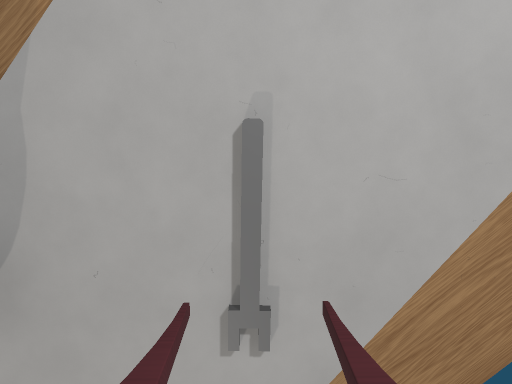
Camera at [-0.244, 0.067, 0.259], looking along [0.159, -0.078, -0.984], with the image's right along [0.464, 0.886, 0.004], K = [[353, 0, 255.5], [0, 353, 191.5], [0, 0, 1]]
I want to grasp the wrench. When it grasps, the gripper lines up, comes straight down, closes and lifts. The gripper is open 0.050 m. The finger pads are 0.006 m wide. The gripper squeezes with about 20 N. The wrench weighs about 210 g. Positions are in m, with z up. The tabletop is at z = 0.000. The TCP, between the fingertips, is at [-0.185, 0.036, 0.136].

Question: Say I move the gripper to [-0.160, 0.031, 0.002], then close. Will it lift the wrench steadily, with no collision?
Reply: Yes.
